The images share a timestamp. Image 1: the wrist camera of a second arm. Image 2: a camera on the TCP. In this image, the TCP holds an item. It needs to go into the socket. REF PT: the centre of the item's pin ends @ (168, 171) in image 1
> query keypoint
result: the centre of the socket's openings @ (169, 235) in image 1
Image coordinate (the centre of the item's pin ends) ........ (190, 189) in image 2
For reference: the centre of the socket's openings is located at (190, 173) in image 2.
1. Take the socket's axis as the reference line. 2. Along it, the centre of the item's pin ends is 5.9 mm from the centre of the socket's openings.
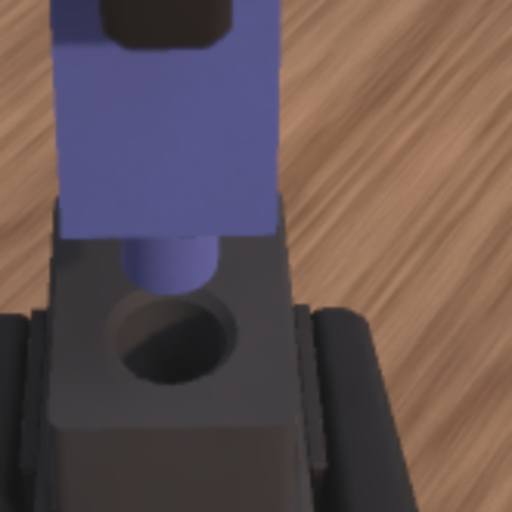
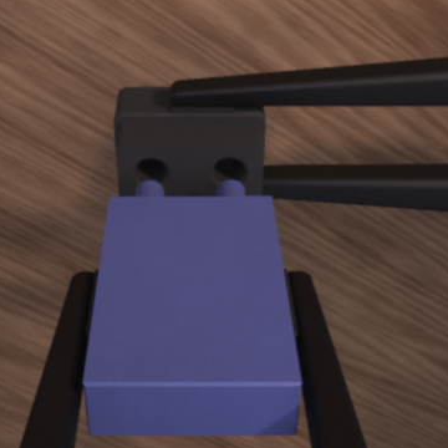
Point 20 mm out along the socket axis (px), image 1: (165, 6)
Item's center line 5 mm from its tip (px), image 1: (167, 115)
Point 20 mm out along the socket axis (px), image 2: (190, 233)
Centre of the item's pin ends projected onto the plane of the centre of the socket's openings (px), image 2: (190, 173)
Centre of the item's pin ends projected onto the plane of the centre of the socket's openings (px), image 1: (169, 235)
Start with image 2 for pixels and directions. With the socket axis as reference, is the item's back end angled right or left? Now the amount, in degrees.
0°
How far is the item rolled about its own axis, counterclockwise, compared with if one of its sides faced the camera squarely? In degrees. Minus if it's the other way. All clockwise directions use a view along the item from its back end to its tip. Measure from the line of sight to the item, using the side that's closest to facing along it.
0
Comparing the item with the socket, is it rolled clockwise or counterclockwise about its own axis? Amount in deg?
0°
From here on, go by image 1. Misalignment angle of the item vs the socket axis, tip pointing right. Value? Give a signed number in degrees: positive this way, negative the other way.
0
